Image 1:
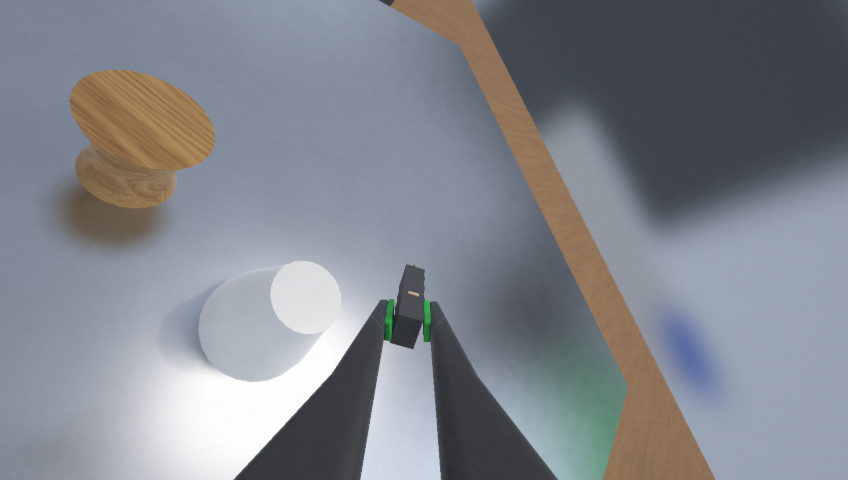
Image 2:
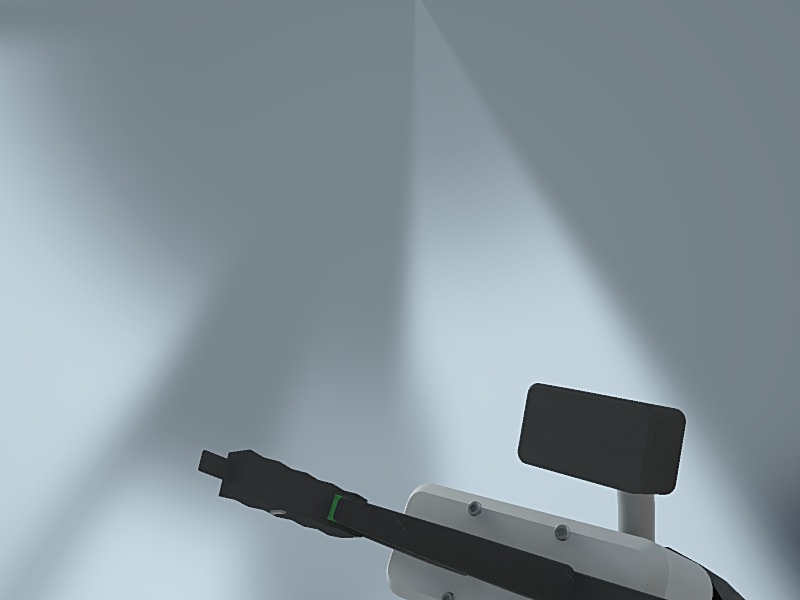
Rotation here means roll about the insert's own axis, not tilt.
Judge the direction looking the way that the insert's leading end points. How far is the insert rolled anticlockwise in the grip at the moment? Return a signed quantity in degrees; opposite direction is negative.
-14.8
